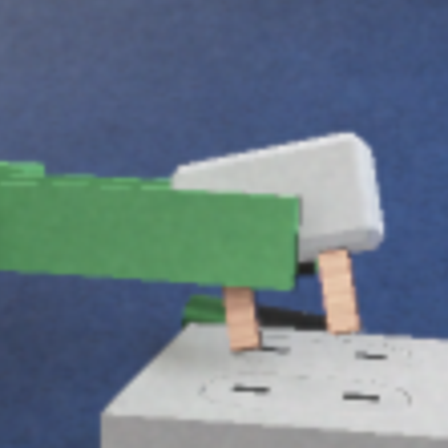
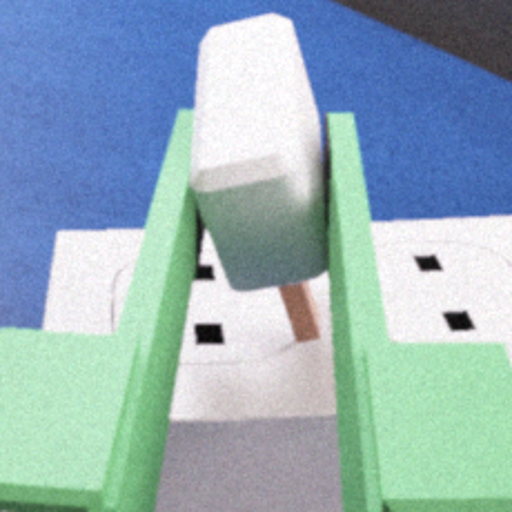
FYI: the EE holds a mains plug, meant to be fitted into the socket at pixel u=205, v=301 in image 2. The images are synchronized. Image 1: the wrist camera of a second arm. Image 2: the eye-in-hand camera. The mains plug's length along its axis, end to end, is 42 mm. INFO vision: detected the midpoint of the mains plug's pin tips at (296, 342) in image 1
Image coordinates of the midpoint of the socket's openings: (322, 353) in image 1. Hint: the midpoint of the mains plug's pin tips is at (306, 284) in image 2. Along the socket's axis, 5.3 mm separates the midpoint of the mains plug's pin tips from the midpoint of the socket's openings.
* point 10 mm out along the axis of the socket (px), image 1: (324, 309)
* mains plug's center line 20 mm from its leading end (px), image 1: (283, 252)
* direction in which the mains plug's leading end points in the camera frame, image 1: [0.13, 0.99, -0.01]
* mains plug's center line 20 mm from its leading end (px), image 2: (277, 196)
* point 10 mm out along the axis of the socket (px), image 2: (204, 251)
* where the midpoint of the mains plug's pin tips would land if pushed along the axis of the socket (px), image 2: (305, 310)
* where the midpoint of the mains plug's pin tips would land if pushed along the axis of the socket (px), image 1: (295, 366)

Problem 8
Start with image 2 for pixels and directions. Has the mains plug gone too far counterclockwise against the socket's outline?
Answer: No

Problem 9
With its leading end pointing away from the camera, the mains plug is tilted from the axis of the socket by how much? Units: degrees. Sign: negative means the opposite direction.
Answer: 15

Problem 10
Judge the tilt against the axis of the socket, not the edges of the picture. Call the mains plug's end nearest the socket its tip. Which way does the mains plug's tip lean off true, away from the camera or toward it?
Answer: Away

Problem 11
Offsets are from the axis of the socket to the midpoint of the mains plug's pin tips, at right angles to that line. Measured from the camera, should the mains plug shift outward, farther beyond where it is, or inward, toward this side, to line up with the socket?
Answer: Outward

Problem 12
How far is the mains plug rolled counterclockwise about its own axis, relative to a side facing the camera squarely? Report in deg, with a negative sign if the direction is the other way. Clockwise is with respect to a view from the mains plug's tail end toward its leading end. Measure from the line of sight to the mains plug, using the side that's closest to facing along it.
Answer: -10

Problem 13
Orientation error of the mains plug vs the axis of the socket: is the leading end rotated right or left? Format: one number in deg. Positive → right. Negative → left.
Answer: 16

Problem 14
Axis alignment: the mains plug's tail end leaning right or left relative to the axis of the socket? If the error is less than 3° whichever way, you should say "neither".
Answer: left
